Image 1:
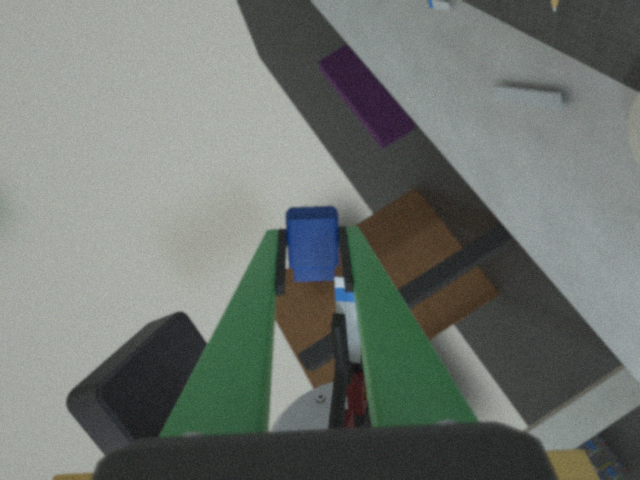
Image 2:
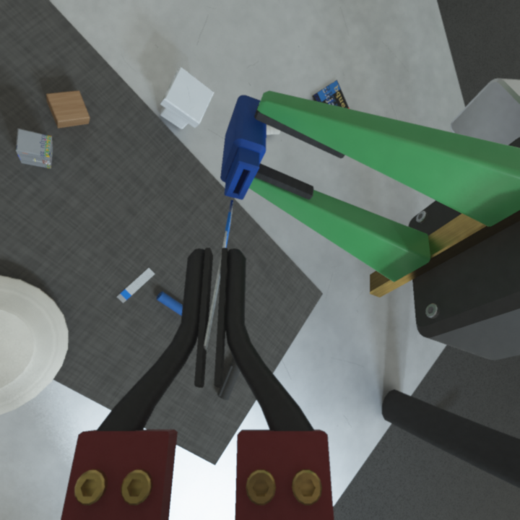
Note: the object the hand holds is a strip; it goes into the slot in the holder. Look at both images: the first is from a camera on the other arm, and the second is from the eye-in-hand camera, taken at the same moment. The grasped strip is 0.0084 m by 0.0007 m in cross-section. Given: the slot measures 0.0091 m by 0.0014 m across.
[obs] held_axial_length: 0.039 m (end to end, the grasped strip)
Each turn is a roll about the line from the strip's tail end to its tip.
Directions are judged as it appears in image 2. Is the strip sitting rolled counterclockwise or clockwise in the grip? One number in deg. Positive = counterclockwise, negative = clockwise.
-8
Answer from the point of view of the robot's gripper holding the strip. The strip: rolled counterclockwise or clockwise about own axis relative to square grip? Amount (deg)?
8° clockwise
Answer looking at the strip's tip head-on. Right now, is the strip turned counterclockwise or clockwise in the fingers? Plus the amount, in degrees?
8° counterclockwise
